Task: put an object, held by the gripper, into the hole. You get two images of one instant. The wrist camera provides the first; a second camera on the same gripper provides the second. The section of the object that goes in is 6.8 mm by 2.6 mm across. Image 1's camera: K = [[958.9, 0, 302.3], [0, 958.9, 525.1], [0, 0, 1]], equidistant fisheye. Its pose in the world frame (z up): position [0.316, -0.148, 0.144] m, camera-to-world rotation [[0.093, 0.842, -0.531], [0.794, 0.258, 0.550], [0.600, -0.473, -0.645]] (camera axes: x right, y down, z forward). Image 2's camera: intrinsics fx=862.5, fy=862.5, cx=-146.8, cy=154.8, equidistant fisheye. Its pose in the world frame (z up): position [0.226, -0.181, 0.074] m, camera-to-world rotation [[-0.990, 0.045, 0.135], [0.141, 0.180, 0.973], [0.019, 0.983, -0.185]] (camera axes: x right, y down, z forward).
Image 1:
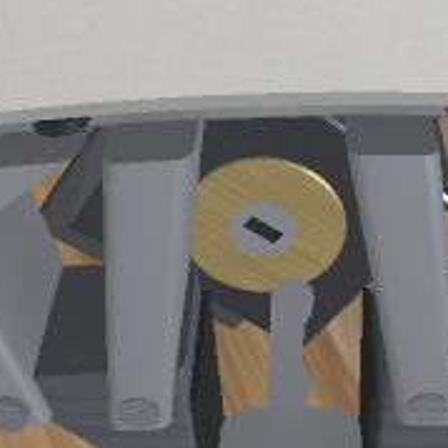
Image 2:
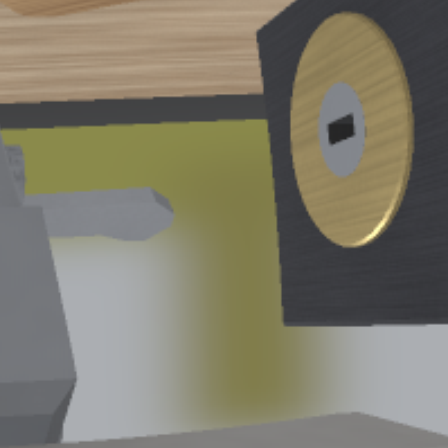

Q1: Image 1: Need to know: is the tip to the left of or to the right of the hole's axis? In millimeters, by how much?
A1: right, 5.5 mm

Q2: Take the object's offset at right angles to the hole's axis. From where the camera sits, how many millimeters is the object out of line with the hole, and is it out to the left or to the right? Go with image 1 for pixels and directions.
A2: 5.5 mm, to the right

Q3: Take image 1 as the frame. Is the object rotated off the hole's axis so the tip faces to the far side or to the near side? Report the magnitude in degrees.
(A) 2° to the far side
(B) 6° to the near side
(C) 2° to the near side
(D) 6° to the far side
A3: A

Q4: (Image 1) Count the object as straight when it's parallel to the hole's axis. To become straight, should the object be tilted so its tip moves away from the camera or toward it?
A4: It should be tilted so its tip moves toward the camera.

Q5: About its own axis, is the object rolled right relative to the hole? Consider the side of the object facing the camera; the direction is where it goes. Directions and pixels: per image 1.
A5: no

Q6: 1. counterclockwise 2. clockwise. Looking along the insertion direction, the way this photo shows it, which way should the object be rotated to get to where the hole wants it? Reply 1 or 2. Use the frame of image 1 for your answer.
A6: 2

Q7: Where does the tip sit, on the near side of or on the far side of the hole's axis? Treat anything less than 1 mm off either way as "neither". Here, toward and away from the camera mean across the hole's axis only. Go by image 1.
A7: near side

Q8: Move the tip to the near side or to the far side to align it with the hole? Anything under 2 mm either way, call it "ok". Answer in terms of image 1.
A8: far side
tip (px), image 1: [292, 284]
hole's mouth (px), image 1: [263, 229]
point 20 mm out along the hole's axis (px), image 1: [259, 297]
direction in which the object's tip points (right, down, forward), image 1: [0.00, -0.78, 0.63]
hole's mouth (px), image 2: [341, 129]
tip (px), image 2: [169, 212]
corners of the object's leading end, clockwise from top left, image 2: [168, 199], [174, 214], [171, 225], [165, 210]
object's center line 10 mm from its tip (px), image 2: [94, 218]
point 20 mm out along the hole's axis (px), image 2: [210, 132]
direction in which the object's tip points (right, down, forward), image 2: [1.00, -0.05, 0.01]
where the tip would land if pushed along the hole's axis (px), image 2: [349, 204]
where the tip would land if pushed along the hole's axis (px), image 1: [293, 194]
